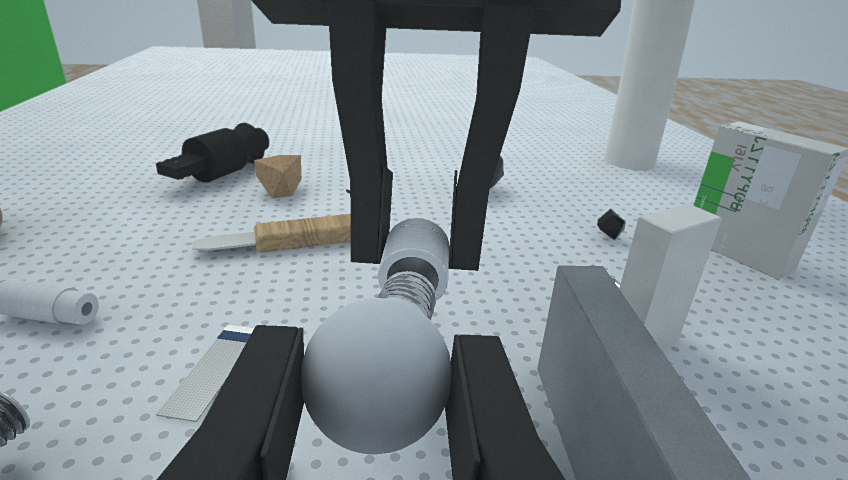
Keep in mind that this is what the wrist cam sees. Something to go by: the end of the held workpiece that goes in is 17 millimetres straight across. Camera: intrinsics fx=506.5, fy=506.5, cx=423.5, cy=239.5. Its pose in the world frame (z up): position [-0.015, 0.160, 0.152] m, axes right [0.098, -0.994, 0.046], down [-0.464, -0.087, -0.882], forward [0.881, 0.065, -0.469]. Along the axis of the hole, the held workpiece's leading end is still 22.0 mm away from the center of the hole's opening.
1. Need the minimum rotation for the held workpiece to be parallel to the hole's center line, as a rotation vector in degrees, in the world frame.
[0, -4, 7]
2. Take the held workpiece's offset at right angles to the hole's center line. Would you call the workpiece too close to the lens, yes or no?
Yes
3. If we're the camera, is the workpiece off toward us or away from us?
toward us
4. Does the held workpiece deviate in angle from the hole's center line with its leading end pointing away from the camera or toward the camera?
away
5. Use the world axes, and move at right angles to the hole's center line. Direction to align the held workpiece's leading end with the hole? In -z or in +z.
-z
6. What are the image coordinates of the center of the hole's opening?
(412, 279)
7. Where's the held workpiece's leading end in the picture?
(409, 294)
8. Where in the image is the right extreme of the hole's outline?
(438, 283)
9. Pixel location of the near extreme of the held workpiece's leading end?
(413, 272)
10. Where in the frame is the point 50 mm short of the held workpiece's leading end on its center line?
(362, 408)
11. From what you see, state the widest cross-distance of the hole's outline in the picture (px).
52 px
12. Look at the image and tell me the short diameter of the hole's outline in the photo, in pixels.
44 px
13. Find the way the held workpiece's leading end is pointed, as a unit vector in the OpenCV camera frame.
[0.18, -0.39, 0.90]
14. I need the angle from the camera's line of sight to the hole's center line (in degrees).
33°
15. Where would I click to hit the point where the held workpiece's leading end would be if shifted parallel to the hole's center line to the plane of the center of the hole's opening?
(415, 258)
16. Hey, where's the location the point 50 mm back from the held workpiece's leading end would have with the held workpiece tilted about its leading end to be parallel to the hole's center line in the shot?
(389, 425)
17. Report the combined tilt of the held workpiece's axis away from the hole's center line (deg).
8°
